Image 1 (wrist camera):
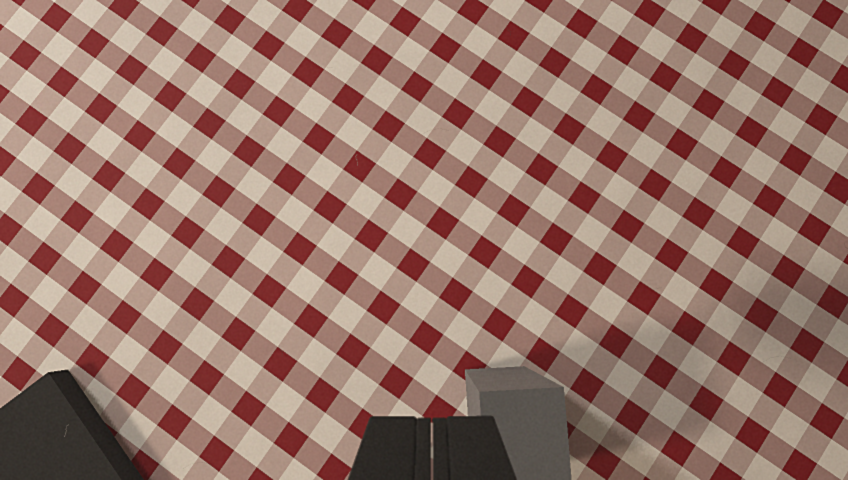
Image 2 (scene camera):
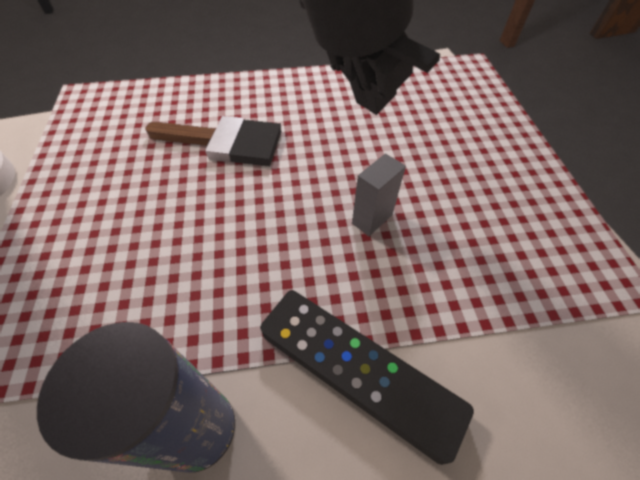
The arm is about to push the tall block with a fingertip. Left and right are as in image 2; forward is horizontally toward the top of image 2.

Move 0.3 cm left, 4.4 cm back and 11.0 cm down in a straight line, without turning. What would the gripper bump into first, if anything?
The tall block
